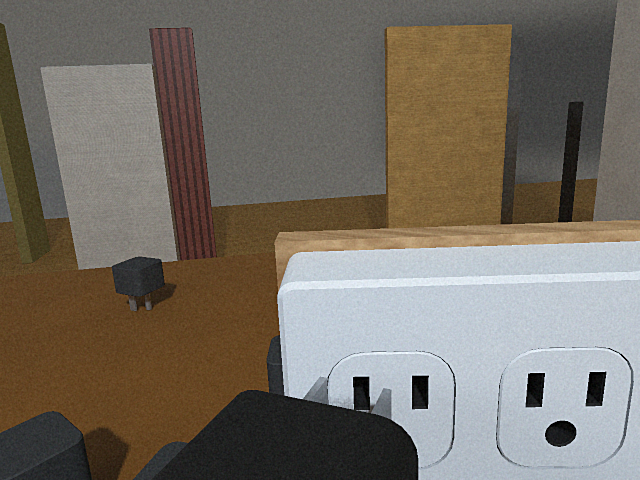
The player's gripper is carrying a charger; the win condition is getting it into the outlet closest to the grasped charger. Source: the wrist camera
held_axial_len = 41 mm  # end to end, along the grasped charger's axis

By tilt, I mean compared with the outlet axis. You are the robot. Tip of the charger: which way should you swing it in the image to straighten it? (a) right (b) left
b
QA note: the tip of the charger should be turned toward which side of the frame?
Left
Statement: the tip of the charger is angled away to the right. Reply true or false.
true
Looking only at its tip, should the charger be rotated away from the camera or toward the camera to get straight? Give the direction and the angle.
Toward the camera, 3°
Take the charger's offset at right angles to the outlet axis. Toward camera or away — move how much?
8 mm away from the camera.
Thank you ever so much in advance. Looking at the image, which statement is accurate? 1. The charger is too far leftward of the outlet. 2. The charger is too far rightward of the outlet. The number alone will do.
1
